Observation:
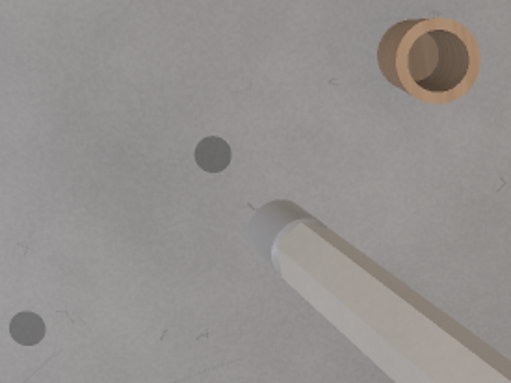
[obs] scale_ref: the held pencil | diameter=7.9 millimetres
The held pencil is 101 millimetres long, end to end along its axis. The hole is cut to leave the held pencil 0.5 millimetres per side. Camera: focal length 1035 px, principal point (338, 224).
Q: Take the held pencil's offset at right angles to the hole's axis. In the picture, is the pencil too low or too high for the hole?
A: It's too low in the picture.

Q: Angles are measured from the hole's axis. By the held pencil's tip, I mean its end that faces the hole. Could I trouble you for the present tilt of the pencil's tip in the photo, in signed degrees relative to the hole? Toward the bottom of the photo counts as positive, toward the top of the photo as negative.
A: -7°

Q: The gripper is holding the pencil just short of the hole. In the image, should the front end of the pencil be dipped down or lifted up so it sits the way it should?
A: down

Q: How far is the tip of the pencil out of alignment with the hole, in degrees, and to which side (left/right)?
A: 22 degrees, left

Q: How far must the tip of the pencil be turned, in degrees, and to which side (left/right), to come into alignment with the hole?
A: 22 degrees, right

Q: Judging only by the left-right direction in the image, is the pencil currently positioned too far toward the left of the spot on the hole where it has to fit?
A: Yes

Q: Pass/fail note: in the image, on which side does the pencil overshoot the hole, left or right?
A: Left

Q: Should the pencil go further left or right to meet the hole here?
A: right
